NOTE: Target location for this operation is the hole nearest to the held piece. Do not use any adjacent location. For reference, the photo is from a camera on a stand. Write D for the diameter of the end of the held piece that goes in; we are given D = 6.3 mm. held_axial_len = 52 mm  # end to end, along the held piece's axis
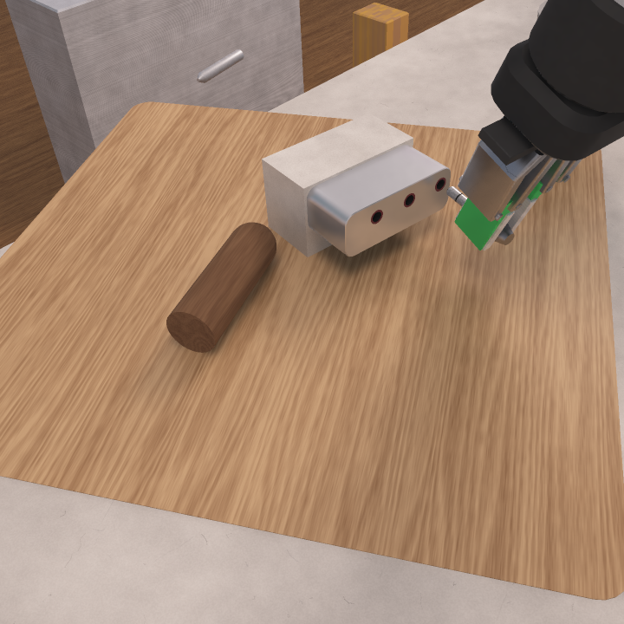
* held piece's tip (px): (449, 189)
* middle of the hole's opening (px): (440, 184)
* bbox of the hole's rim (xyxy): [436, 179, 444, 189]
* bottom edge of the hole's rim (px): (437, 189)
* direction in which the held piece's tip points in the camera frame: [-0.57, -0.64, 0.51]
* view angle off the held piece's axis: 59.7°
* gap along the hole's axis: 7.8 mm
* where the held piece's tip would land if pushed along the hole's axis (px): (440, 184)
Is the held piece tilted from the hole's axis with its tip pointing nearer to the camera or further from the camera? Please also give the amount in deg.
nearer, 2.8°
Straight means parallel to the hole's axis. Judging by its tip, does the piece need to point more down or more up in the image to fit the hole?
down
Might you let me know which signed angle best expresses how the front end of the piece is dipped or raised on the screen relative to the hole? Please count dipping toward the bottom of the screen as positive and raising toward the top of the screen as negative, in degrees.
-7.7°
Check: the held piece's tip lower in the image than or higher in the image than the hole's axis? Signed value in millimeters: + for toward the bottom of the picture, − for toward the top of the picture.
-0.1
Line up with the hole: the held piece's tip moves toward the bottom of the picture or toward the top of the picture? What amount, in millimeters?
down, 0.1 mm
